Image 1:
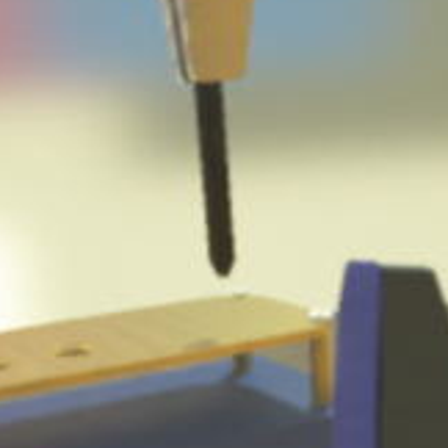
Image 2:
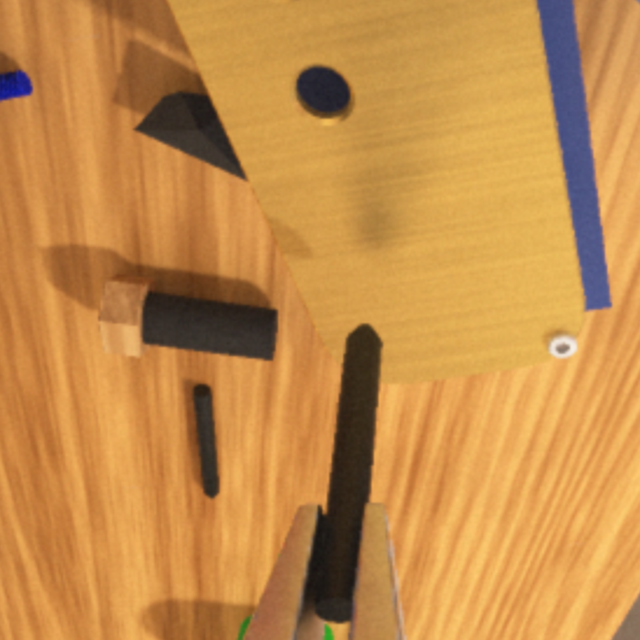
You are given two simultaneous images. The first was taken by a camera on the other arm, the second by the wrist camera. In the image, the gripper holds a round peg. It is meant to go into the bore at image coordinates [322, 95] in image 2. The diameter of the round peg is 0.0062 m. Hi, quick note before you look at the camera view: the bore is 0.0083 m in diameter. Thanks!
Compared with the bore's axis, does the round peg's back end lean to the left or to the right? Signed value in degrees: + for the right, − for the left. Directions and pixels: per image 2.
1

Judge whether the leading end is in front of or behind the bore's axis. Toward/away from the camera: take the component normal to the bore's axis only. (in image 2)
behind

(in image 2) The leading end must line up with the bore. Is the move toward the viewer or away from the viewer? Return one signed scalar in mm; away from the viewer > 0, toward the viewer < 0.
-34

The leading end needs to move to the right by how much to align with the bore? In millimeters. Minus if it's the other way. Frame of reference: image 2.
-12

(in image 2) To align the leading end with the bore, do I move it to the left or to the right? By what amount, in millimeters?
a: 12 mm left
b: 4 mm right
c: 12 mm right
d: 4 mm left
a

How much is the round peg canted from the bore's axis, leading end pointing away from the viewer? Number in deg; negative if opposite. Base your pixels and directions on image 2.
1
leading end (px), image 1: (223, 277)
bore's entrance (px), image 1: (72, 351)
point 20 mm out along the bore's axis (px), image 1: (62, 258)
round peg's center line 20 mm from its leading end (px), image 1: (216, 186)
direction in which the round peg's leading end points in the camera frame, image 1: [0.08, 0.96, 0.28]
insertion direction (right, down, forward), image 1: [0.07, 0.95, 0.29]
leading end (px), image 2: (365, 328)
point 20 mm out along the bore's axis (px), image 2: (306, 171)
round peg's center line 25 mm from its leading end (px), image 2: (355, 435)
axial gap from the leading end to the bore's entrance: 12 mm
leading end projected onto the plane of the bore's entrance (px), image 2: (370, 285)
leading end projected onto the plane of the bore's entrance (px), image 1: (226, 328)

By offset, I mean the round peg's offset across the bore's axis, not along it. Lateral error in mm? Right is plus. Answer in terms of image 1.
34 mm

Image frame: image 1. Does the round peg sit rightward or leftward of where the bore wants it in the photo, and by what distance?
Rightward, 34 mm
